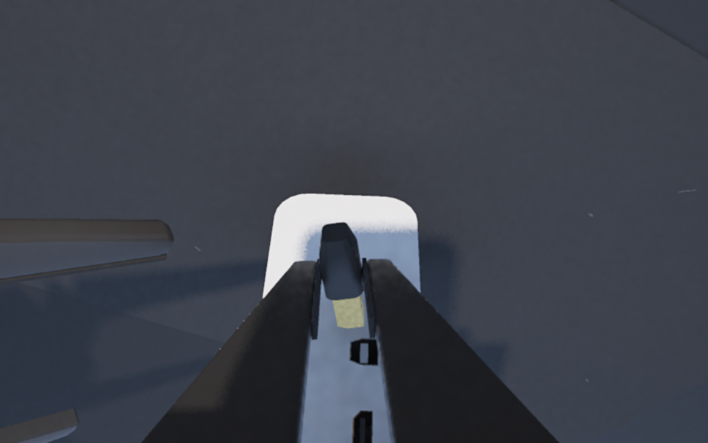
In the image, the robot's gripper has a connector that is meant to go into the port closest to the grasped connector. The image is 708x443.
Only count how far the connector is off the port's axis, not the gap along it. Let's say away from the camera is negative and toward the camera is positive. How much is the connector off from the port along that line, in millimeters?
-2.2 mm

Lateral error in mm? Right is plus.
-4.3 mm

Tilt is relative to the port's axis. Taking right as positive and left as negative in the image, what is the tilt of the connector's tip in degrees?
11°

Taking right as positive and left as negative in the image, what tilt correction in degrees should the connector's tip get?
-11°

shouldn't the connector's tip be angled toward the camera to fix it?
no

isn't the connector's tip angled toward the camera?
yes
